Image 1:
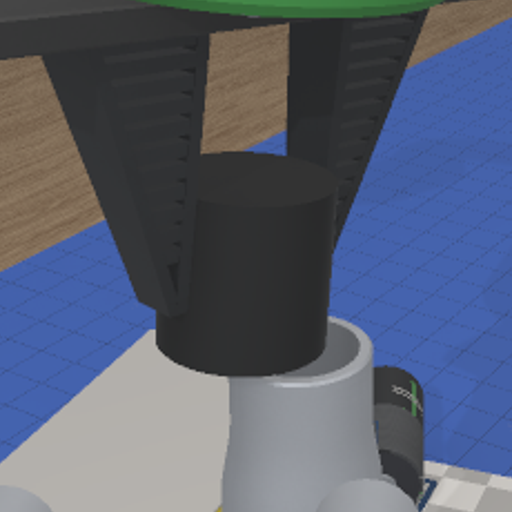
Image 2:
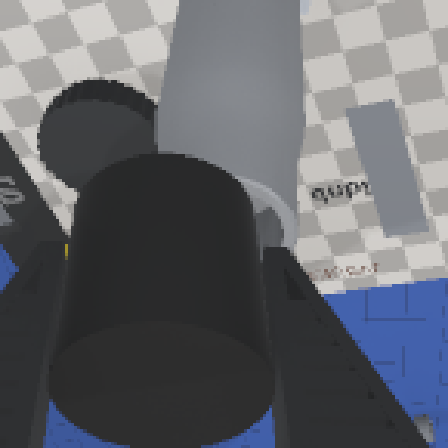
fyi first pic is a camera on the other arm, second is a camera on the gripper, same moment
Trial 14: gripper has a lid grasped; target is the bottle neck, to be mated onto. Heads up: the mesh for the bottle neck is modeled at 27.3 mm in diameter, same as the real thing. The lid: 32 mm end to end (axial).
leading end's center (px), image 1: (241, 340)
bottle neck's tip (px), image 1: (300, 346)
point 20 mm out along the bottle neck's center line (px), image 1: (299, 251)
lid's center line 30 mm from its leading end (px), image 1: (250, 186)
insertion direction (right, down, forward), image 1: [-0.03, 0.93, 0.36]
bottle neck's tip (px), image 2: (220, 232)
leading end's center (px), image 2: (164, 219)
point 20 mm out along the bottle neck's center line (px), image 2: (212, 328)
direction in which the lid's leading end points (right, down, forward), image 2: [0.03, -0.58, 0.82]
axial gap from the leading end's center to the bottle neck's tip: 3 mm
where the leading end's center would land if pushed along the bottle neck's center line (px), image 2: (166, 205)
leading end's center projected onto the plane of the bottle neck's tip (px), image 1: (242, 356)

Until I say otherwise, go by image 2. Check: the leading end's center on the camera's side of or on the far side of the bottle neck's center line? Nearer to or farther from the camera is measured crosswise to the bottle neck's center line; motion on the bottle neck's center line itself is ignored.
camera's side

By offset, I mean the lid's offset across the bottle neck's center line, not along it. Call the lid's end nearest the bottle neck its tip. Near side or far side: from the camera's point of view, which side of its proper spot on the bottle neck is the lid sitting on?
Near side

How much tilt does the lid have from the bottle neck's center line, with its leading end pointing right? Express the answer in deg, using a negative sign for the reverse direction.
-6.2

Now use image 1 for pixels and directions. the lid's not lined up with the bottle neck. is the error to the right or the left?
to the left

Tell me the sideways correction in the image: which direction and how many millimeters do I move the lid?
Right, 11 mm
